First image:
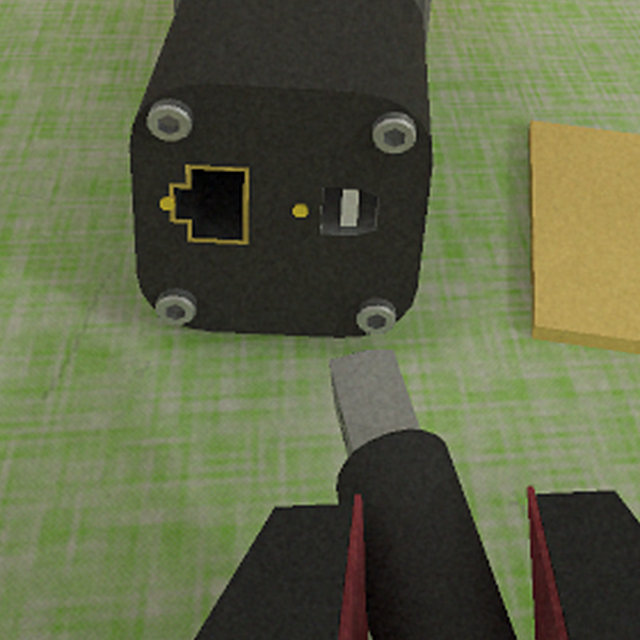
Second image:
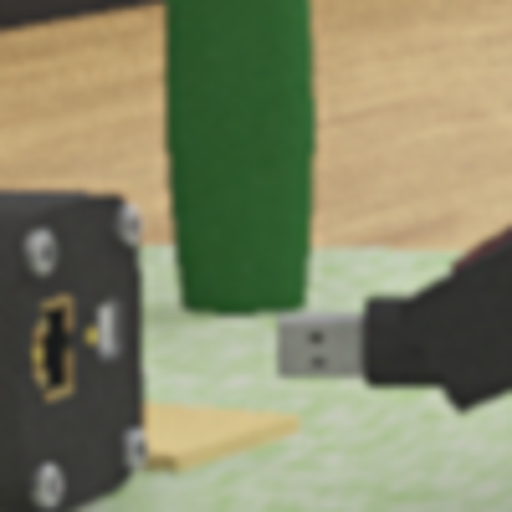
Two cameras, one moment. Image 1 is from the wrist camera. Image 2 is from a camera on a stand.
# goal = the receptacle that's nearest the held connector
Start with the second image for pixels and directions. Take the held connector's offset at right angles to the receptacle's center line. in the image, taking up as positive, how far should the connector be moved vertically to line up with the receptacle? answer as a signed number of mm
+0.8 mm
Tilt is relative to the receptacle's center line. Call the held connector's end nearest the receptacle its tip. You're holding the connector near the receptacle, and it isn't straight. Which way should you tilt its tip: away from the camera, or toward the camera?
away
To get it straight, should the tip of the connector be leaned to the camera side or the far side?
Lean it 15.3° to the far side.
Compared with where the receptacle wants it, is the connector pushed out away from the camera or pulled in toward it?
Pushed out
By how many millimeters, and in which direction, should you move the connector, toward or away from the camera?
2.6 mm toward the camera
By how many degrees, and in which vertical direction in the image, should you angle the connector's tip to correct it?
3.0° up
